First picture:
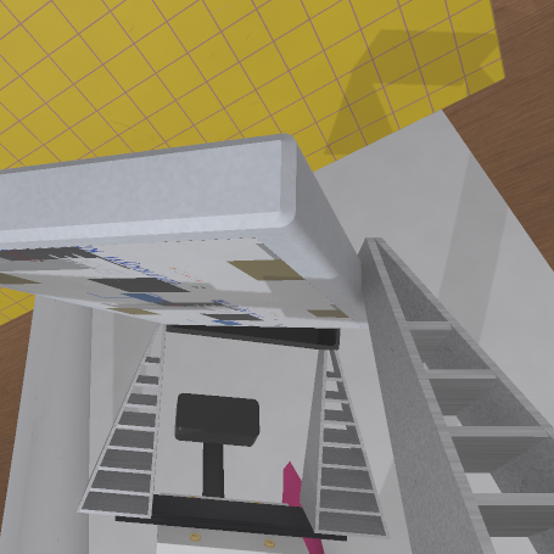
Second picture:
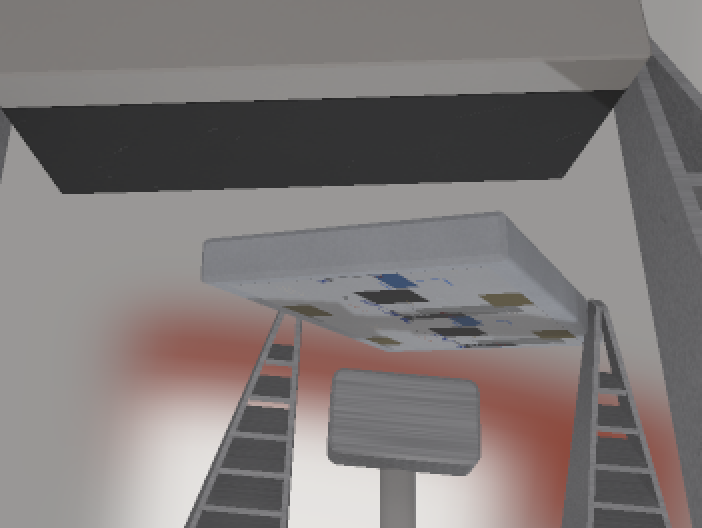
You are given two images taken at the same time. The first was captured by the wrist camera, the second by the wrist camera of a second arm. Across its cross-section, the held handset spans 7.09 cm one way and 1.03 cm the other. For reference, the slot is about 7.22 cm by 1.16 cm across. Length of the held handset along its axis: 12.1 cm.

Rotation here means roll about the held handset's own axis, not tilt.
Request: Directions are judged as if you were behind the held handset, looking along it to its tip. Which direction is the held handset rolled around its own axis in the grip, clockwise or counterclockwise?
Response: clockwise

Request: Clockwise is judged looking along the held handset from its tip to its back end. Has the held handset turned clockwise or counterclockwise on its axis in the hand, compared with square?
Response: counterclockwise
